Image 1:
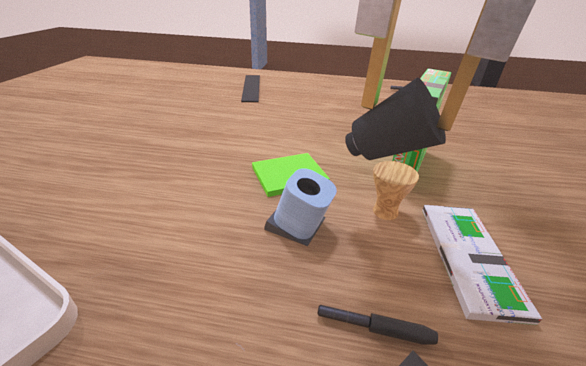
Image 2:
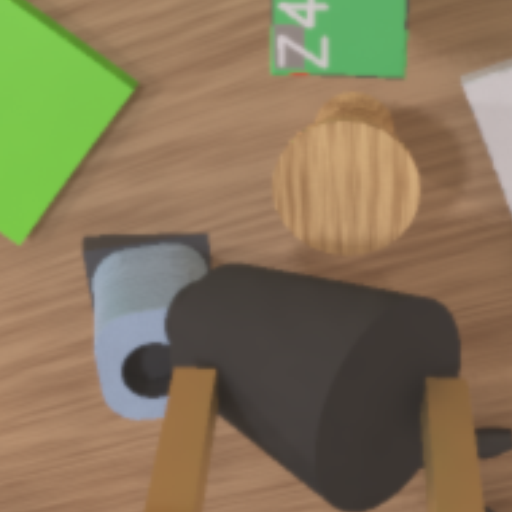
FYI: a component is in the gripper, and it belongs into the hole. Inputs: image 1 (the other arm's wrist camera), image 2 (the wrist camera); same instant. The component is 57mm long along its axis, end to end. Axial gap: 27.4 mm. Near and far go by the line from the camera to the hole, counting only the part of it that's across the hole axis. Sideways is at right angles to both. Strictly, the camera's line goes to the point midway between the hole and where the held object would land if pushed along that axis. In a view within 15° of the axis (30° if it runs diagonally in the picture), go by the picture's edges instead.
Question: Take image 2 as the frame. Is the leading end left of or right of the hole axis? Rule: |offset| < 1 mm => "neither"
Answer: right

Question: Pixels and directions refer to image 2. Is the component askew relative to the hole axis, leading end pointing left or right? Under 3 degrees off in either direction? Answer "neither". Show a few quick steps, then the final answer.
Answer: Leading end at (193, 316)
50 mm back along its center line: (365, 395)
If it were straight, that would be at (220, 456)
The difference has a component of 157.0 px right
At about 5.36 px/mm, that's 157.0 / 5.36 = 29.3 mm
Its rear end leans asin(29.3 / 50) = 36° that way, so its leading end points left
Answer: left

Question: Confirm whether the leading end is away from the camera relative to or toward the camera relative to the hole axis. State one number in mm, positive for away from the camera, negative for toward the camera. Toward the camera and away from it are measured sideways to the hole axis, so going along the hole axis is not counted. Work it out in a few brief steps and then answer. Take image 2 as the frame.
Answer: Image 2: leading end at (193, 316), hole at (154, 371)
Image 1: leading end at (351, 145), hole at (308, 186)
Let g be the gap along the axis, d the offset away from image 2's camera, and s the offset to the right in image 2
s ≈ 11.2 mm
In image 2 it looks -11.0 mm out along the axis: 0.56 g + 0.83 d - 0.03 s = -11.0
In image 1 it looks 39.6 mm out along the axis: 0.77 g - 0.63 d - 0.1 s = 39.6
Solving: g = 27.3 mm, d = -31.3 mm
Answer: -31.3
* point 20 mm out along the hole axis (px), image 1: (318, 165)
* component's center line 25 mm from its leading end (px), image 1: (383, 131)
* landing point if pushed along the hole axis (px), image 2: (182, 260)
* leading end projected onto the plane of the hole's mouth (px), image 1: (337, 172)

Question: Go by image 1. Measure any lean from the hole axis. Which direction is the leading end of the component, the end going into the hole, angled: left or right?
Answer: left

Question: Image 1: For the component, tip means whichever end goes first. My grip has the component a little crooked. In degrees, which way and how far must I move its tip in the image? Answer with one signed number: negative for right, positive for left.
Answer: -36°
